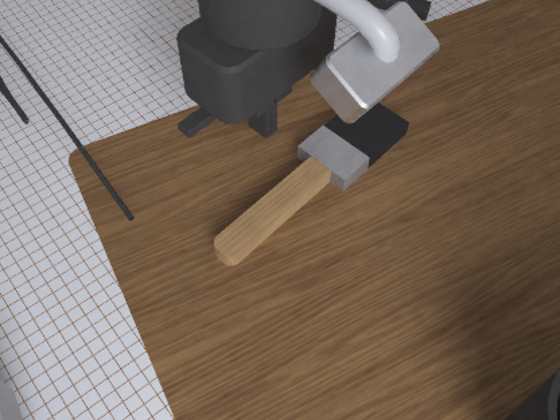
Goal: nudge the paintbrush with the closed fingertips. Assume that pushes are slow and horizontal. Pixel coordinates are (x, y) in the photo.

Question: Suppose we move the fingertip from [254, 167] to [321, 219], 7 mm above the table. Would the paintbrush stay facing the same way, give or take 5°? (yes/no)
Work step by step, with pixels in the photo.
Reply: In the photo, it goes mostly right.
The center of mass is at [323, 166].
The push's line passes below the center of mass.
Pushing right, below the center of mass, turns it counterclockwise.
Answer: no
